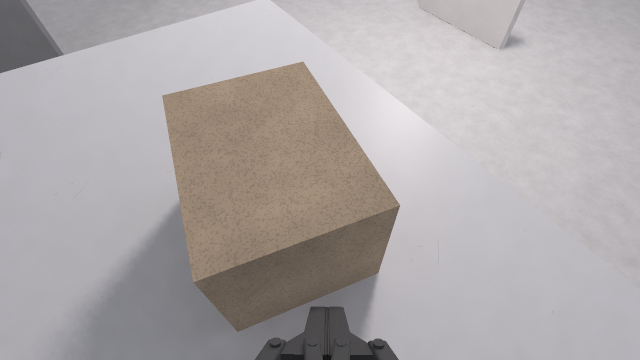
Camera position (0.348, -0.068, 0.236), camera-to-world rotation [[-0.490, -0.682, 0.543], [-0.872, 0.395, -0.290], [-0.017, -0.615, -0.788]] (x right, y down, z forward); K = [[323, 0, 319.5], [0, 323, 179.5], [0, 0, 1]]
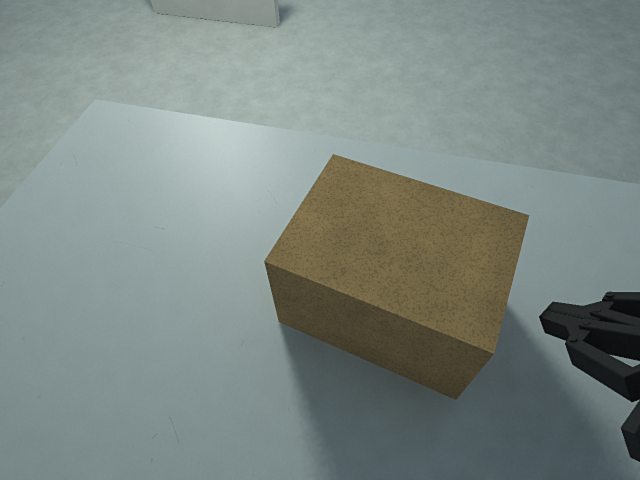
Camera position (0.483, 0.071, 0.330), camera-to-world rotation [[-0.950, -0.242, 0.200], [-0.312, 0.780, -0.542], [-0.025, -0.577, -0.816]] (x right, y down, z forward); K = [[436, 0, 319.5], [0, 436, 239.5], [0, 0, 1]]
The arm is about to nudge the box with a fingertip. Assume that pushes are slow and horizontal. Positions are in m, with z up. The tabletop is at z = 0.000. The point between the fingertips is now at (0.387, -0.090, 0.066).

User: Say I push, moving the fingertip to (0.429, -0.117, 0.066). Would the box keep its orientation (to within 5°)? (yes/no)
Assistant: no

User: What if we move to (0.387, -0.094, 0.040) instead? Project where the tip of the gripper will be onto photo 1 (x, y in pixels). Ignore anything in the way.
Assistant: (332, 328)

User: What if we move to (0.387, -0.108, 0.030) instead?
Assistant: (352, 320)

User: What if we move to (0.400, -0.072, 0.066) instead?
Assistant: (283, 313)
